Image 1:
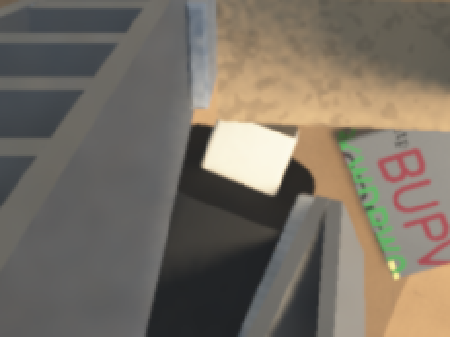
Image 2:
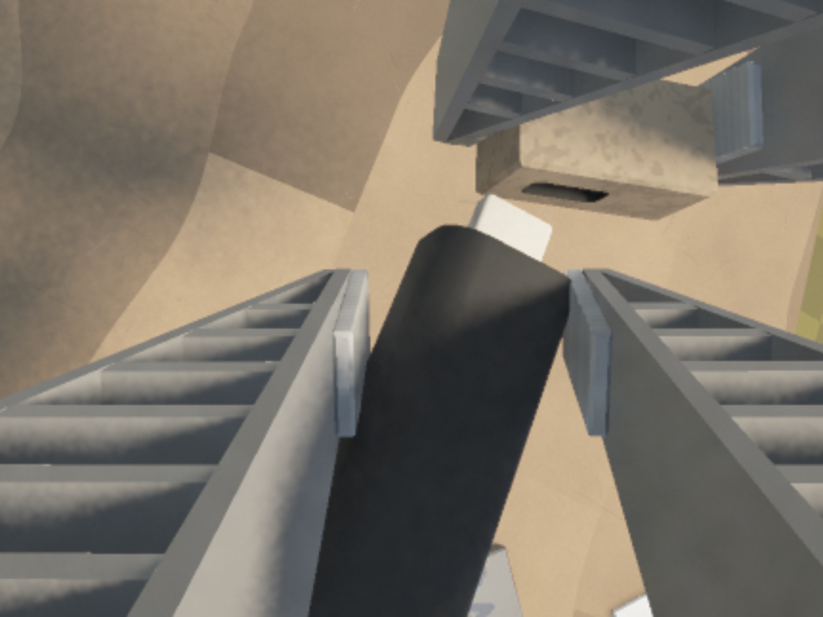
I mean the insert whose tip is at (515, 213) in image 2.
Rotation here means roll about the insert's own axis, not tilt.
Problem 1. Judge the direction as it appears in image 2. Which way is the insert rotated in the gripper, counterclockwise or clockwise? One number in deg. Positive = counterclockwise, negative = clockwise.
-22

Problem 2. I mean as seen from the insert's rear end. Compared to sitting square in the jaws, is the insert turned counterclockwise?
No
